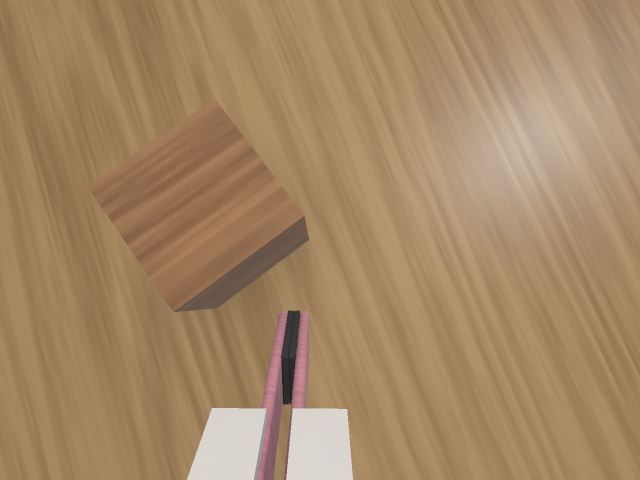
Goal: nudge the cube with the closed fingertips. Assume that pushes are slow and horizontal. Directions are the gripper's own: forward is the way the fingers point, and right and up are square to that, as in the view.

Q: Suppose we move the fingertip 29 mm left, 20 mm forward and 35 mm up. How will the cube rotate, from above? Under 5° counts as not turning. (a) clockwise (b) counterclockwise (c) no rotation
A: c

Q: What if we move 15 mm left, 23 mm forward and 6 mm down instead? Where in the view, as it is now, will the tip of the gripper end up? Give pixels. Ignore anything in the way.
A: (265, 312)

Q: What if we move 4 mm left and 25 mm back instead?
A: (277, 377)
